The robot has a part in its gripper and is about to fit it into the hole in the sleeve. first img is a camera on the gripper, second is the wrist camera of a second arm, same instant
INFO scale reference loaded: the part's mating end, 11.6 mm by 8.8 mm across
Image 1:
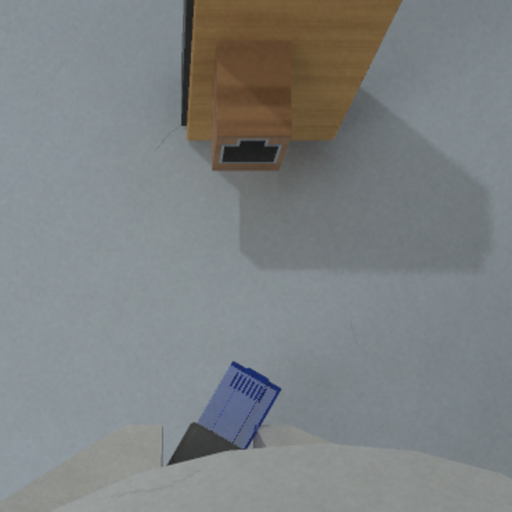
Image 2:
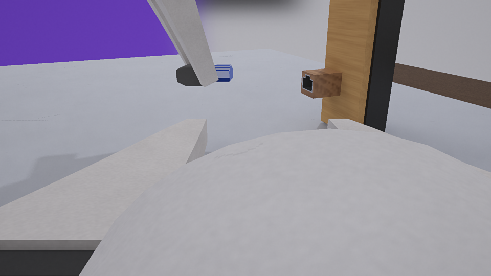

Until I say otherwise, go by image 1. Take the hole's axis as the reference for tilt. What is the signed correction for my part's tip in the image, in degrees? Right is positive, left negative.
-30°
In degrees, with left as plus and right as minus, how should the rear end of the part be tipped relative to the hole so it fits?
-30°
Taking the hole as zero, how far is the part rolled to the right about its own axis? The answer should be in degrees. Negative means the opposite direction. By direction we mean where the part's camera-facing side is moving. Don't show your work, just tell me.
0
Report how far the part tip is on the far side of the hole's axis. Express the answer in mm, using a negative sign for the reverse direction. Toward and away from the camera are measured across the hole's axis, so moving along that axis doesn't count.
-11.0
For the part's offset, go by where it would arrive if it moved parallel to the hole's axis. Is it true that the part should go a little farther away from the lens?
Yes
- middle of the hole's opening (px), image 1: (249, 154)
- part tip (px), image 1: (255, 376)
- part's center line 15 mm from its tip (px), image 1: (219, 438)
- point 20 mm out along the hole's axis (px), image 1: (250, 239)
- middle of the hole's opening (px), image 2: (307, 84)
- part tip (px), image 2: (231, 74)
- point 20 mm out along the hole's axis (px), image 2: (280, 87)
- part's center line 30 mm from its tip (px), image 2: (184, 74)
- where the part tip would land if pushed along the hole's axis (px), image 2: (307, 67)
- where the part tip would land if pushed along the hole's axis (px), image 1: (254, 127)
